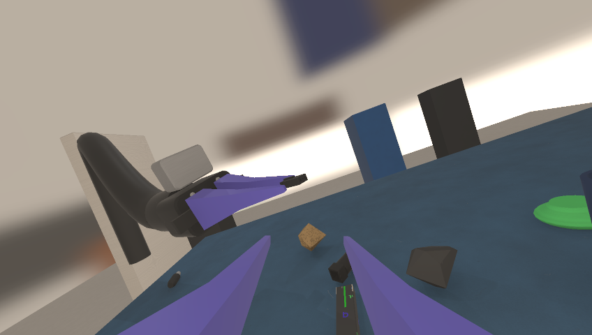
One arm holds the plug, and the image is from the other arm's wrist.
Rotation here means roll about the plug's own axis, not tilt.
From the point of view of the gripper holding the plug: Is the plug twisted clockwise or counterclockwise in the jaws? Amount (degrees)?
counterclockwise, 11°

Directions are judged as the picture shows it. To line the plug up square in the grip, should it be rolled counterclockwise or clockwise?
counterclockwise
